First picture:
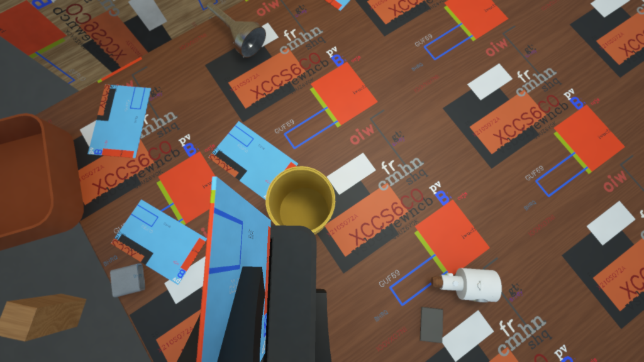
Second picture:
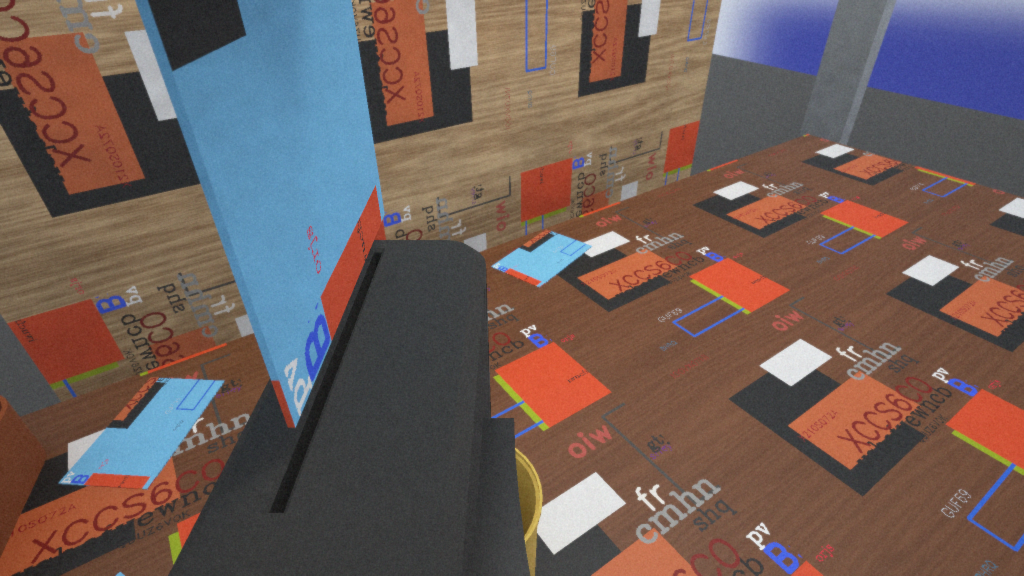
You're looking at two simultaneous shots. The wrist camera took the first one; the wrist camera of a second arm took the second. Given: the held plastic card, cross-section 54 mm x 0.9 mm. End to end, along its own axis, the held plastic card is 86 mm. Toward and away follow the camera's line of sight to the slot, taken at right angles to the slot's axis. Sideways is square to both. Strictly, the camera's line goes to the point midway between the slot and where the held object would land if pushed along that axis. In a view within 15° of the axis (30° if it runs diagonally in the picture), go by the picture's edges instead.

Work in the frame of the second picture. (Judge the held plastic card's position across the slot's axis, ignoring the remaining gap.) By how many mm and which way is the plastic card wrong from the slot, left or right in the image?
2.8 mm right
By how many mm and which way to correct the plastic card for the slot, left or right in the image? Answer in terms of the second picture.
2.8 mm left
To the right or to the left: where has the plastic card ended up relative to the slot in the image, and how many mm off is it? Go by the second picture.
To the right, 2.8 mm
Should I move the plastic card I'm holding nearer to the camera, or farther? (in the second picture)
I should move it nearer.
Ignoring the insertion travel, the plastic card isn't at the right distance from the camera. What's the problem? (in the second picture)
It's too far from the camera.
